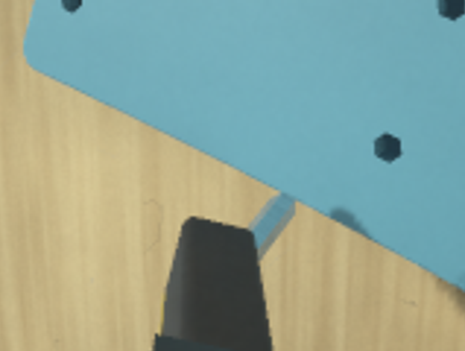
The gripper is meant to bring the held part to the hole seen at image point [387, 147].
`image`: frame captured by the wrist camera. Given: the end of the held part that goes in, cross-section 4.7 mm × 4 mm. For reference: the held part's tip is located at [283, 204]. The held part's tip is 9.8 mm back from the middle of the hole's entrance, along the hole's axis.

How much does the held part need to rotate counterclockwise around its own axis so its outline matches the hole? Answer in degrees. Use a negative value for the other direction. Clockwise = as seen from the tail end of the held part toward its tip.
10
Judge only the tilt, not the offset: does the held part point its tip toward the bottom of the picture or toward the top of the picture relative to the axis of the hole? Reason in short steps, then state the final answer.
Tip at [283, 204]
10 mm back along its center line: [260, 235]
If it were straight, that would be at [258, 220]
The difference has a component of 14.6 px toward the bottom of the picture
At about 6.37 px/mm, that's 14.6 / 6.37 = 2.3 mm
Its tail end leans asin(2.3 / 10) = 13° that way, so its tip points toward the top of the picture
Answer: up
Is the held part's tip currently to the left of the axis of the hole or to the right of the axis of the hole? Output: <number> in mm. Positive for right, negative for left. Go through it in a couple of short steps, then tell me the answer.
Tip at [283, 204], hole at [387, 147]
Gap along the axis ≈ 9.8 mm
Pushed straight in, it lands at [305, 190]
Its miss has a component of 81.1 px left
Scale that way ≈ 5.8 px/mm
Offset = 81.1 / 5.8 = 14.0 mm
Answer: -14.0
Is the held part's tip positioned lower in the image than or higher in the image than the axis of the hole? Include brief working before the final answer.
Tip at [283, 204], hole at [387, 147]
Gap along the axis ≈ 9.8 mm
Pushed straight in, it lands at [305, 190]
Its miss has a component of 50.9 px toward the bottom of the picture
Scale that way ≈ 5.89 px/mm
Offset = 50.9 / 5.89 = 8.6 mm
Answer: lower
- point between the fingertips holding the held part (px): [189, 332]
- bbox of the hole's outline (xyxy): [373, 132, 401, 162]
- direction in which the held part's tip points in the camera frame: [0.35, -0.61, 0.71]
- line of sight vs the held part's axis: 35°
